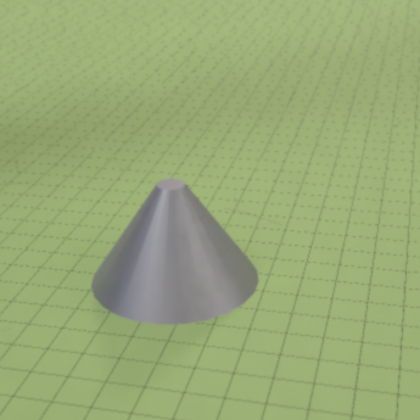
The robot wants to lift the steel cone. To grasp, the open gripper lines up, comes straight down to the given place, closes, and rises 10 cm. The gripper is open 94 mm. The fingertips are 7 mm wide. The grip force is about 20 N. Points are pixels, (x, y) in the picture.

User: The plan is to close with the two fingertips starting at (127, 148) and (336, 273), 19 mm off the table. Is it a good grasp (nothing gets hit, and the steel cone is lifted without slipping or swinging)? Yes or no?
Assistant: No
